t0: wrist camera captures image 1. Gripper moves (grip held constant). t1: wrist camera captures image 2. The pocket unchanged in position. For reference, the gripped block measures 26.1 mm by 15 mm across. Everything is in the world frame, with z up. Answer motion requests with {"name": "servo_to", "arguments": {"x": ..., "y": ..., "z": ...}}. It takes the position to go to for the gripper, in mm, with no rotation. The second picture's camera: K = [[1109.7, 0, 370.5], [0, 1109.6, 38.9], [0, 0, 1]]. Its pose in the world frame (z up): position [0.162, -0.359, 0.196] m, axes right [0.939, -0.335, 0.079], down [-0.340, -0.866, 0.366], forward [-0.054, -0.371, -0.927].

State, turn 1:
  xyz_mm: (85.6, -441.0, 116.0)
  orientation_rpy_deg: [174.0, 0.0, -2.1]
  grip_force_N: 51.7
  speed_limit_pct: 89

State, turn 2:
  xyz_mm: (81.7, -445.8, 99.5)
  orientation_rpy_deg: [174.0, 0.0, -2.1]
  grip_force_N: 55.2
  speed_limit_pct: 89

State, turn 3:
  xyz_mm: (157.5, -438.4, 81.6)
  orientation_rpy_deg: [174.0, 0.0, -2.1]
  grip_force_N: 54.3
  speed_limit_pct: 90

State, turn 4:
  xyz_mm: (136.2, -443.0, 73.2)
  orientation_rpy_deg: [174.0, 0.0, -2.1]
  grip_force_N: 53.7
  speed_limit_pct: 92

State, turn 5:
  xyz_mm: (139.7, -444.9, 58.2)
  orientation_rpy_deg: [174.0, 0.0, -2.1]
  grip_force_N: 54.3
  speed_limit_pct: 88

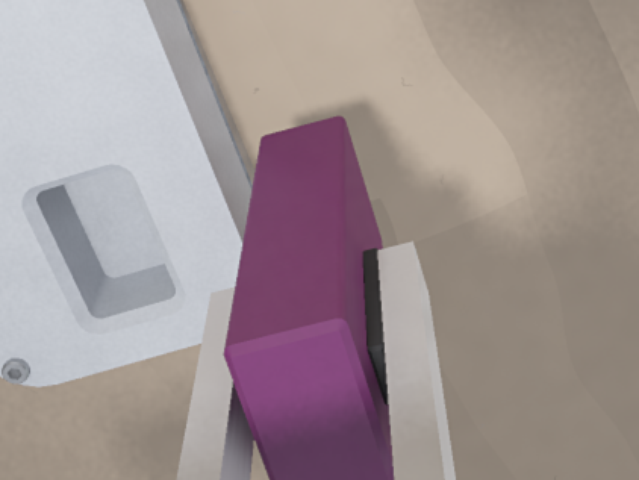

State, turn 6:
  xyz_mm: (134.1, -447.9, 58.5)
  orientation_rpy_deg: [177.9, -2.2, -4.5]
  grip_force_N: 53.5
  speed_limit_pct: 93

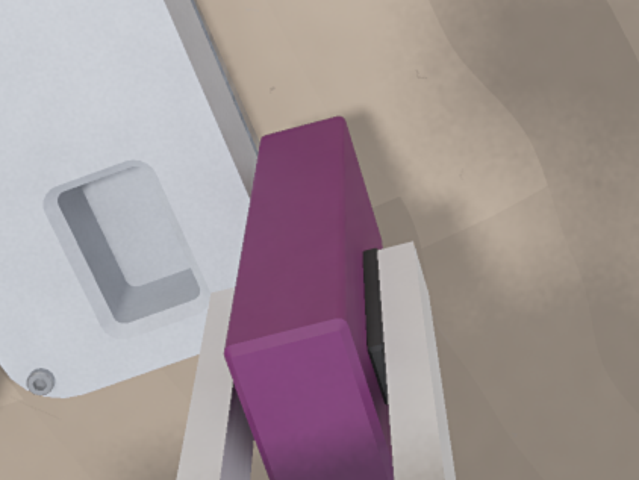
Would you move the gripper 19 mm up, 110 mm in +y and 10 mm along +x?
{"name": "servo_to", "arguments": {"x": 144.1, "y": -337.9, "z": 77.5}}
